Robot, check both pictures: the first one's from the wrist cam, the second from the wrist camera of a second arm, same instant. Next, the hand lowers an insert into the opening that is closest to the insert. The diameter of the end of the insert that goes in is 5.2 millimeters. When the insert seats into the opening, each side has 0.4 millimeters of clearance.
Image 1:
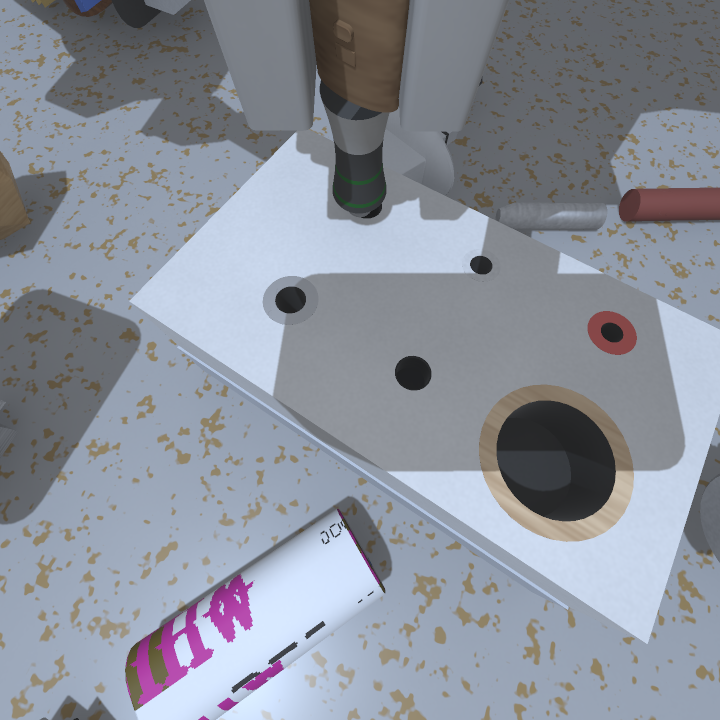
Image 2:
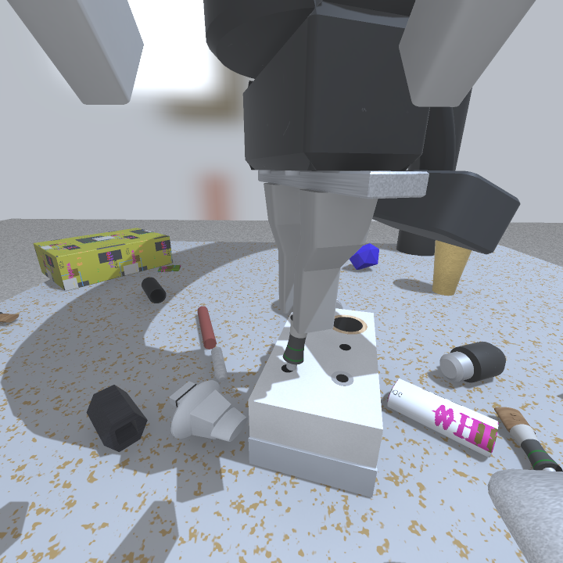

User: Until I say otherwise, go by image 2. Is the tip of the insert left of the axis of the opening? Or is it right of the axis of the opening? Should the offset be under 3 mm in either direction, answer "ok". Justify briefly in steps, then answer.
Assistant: Tip at [291, 367], opening at [287, 368]
Gap along the axis ≈ 1.4 mm
Pushed straight in, it lands at [291, 369]
Its miss has a component of 3.6 px right
Scale that way ≈ 1.98 px/mm
Offset = 3.6 / 1.98 = 1.8 mm
So: ok
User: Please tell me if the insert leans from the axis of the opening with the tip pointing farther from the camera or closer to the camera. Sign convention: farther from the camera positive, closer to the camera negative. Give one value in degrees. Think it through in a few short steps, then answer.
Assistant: If it were straight, the insert would be seen about 52° from end-on
It's seen about 55° from end-on
Its top leans 55 - 52 = 3° farther from the camera, so its tip points closer to the camera
So: -3
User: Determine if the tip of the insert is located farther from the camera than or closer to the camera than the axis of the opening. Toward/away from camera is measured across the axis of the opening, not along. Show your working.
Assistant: Image 2: tip at [291, 367], opening at [287, 368]
Image 1: tip at [359, 206], opening at [366, 206]
Let g be the gap along the axis, d the offset away from image 2's camera, and s the offset to the right in image 2
s ≈ 1.8 mm
In image 2 it looks 0.5 mm out along the axis: 0.79 g + 0.62 d = 0.5
In image 1 it looks -1.5 mm across the axis (right is positive): 0.95 d - 0.33 s = -1.5
Solving: g = 1.4 mm, d = -1.0 mm
So: Closer
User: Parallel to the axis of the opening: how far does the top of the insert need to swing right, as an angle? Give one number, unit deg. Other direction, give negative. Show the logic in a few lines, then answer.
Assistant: Tip at [291, 367]
10 mm back along its center line: [294, 350]
If it were straight, that would be at [291, 350]
The difference has a component of 3.1 px right
At about 2.04 px/mm, that's 3.1 / 2.04 = 1.5 mm
Its top leans asin(1.5 / 10) = 9° that way, so its tip points left
So: -9
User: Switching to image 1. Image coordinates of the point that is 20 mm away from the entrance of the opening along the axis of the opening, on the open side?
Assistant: [369, 117]
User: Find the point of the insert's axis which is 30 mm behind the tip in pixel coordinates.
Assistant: [357, 70]
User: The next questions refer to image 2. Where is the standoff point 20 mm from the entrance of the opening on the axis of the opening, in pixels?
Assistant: [288, 334]
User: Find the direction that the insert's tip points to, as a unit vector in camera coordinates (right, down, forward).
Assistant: [-0.15, 0.93, 0.32]
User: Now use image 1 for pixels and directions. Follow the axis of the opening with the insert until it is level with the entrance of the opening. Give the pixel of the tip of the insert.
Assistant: [359, 211]
